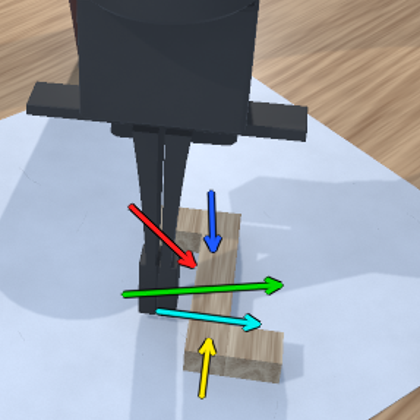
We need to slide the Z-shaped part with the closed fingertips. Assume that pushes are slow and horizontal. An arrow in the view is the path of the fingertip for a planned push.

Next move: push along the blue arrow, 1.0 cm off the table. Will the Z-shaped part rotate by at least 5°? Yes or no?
No
